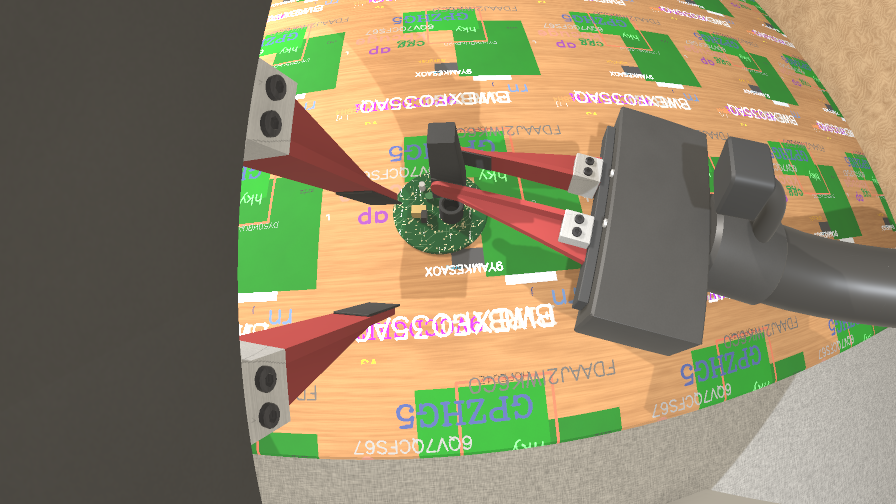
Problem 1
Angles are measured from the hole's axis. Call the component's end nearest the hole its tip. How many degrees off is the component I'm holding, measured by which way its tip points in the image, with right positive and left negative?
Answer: 5°
